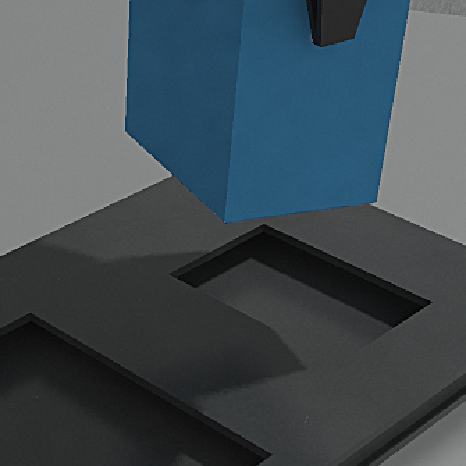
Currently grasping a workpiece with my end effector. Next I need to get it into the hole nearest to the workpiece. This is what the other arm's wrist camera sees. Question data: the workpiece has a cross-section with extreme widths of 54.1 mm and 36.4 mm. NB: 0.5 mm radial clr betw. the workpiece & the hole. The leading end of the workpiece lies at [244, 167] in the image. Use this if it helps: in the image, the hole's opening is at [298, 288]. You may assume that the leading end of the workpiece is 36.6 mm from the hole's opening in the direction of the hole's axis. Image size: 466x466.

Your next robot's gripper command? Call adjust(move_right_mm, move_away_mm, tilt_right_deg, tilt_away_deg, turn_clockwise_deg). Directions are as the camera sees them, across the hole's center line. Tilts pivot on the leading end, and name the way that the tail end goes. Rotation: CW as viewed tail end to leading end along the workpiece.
adjust(15.4, 11.2, -1, -5, -23)
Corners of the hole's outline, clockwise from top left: [168, 274], [263, 223], [432, 302], [339, 363]
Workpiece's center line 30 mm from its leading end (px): [257, 30]
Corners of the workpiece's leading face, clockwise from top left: [129, 135], [260, 121], [371, 203], [225, 223]
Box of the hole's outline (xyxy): [168, 223, 432, 363]
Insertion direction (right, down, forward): [-0.01, 0.74, 0.68]
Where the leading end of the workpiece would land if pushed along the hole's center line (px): [234, 307]
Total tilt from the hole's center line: 5°
